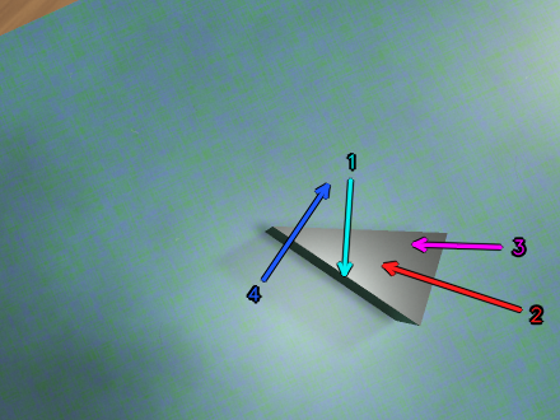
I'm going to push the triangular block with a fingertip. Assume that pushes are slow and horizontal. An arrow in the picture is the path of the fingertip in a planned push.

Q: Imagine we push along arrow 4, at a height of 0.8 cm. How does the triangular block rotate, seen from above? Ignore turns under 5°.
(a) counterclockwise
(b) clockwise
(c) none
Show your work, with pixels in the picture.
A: The push goes from (263, 279) to (327, 185).
In the picture, it goes mostly up.
The center of mass is at (369, 262).
The push's line passes left of the center of mass.
Pushing up, left of the center of mass, turns it clockwise.
Answer: b
